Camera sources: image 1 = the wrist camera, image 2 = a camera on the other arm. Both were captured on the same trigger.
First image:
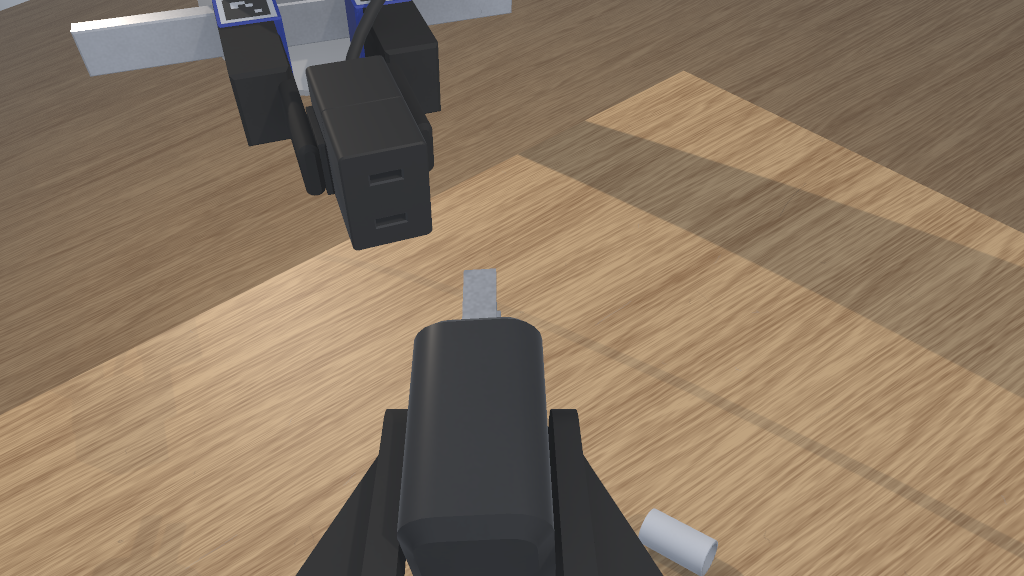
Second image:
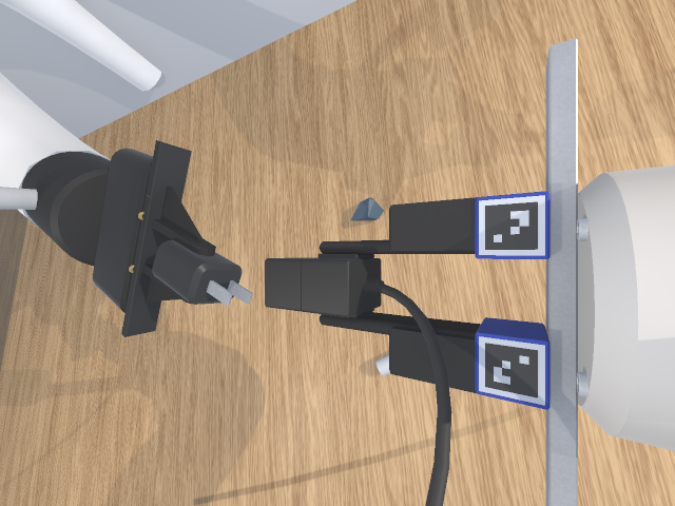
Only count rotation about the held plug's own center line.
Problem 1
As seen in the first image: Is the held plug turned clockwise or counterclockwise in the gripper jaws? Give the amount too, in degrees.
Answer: Counterclockwise, 6°

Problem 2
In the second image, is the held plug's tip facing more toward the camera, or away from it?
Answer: Toward
